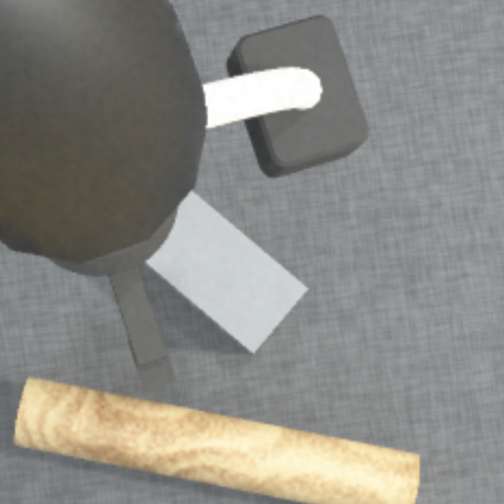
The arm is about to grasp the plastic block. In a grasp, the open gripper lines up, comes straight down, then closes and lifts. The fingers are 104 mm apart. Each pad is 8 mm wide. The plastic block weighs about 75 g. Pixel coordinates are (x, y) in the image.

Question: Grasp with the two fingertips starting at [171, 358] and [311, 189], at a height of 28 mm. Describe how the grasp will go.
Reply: The fingers miss it, and close on air.
